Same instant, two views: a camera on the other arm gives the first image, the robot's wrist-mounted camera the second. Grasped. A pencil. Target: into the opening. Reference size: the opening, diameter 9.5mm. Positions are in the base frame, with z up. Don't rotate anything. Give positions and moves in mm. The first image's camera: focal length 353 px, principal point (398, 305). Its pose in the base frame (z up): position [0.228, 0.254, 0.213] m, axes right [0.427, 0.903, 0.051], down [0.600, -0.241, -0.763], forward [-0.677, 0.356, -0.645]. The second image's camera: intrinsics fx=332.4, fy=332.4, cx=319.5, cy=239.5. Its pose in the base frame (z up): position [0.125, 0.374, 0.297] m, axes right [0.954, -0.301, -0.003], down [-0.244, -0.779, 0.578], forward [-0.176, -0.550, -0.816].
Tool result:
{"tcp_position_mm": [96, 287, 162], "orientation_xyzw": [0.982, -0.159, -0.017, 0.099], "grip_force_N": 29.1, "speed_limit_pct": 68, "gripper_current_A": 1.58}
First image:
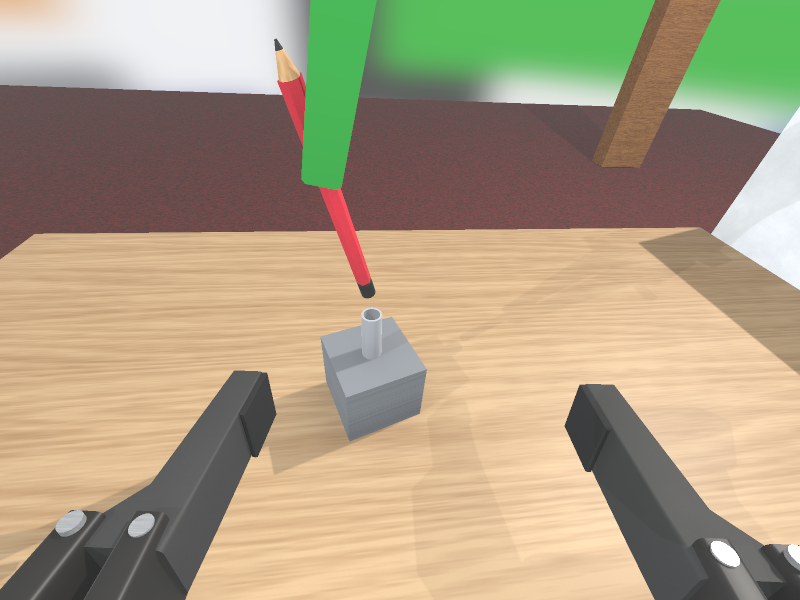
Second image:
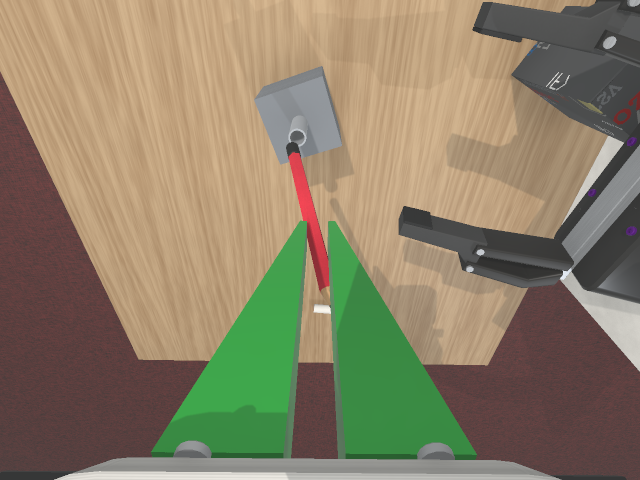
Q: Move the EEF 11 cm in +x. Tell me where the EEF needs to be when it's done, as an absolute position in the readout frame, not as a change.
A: [206, 287, 162]

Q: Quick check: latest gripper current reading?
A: 1.58 A
